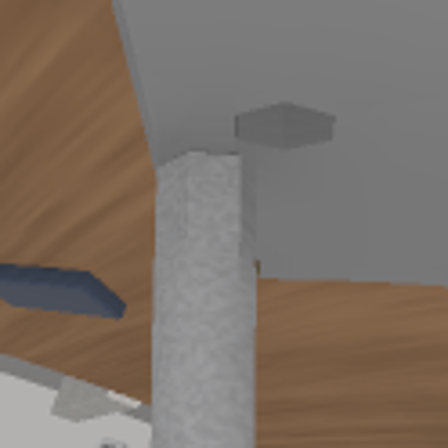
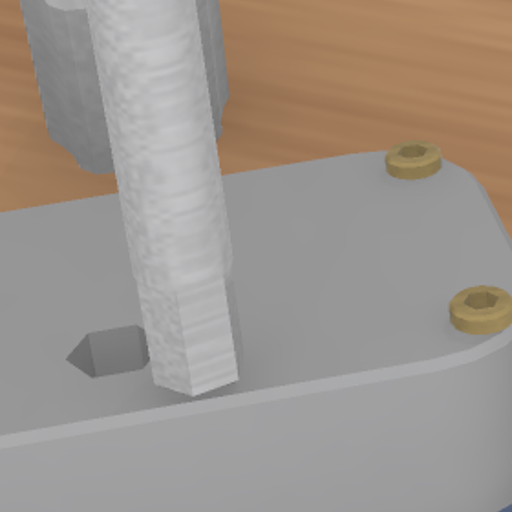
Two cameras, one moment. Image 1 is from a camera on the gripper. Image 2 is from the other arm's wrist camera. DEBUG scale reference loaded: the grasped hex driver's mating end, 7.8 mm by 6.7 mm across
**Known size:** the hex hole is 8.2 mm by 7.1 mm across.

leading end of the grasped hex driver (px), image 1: (207, 166)
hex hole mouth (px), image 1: (284, 127)
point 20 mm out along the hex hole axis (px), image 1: (285, 356)
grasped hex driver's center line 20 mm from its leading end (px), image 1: (203, 383)
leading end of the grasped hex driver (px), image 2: (200, 373)
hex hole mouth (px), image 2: (114, 350)
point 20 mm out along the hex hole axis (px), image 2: (74, 132)
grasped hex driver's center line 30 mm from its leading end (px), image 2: (144, 27)
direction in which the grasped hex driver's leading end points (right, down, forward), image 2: [0.11, 0.88, 0.47]
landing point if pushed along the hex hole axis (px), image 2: (200, 374)
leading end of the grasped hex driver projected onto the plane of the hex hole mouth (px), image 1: (207, 164)
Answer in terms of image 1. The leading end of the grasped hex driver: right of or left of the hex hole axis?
left
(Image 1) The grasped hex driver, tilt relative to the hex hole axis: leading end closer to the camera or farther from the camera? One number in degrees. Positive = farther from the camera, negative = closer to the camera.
0
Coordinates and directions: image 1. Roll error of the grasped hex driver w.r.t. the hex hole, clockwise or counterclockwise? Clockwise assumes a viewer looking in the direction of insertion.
counterclockwise
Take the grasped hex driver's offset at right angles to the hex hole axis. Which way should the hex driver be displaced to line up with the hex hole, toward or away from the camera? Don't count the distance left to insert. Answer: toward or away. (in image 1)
toward
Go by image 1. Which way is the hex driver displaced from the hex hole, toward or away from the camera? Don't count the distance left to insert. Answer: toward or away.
away
